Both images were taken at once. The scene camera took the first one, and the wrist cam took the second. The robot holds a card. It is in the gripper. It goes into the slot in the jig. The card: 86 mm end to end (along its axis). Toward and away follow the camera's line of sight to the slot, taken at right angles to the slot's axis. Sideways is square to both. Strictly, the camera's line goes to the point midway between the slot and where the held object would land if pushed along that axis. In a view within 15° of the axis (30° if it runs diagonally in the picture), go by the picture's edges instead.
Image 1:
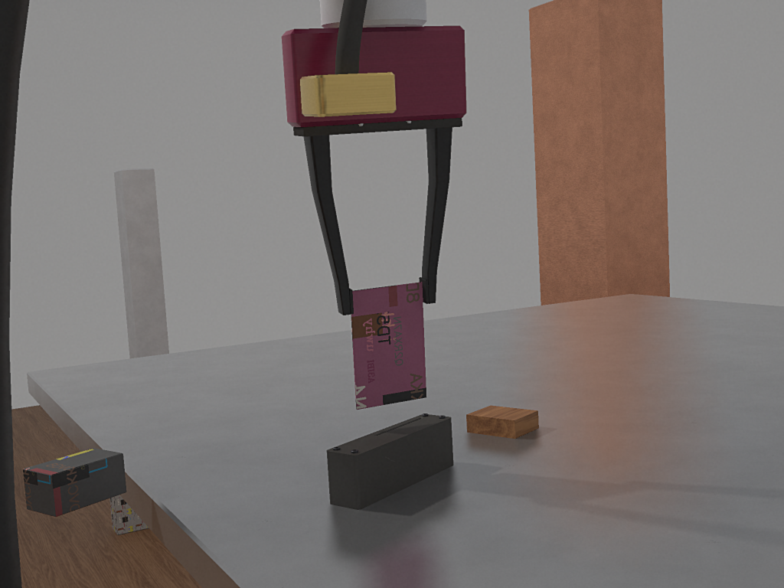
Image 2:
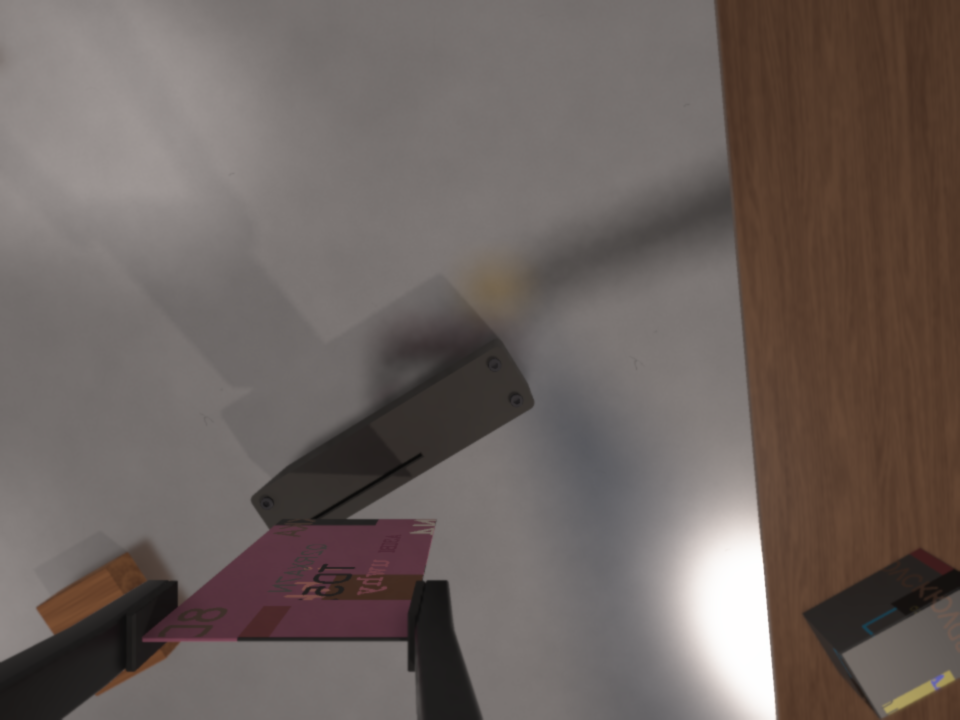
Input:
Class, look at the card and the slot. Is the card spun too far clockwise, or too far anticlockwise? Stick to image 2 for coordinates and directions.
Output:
clockwise

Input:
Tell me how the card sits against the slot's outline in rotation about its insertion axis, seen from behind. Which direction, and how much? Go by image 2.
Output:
Clockwise, 32 degrees

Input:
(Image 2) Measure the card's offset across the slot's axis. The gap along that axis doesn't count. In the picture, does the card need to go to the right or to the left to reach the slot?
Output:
It needs to go to the left.

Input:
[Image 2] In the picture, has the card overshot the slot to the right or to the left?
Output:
It has overshot to the right.

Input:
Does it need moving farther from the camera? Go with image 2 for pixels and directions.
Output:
No.

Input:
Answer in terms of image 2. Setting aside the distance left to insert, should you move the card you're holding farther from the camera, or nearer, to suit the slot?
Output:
Nearer

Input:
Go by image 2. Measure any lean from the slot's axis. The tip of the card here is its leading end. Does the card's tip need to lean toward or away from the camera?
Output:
It needs to lean toward the camera.

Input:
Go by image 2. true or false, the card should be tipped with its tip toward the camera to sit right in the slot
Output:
true

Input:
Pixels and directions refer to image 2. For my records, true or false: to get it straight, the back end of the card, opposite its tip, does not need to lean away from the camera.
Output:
False
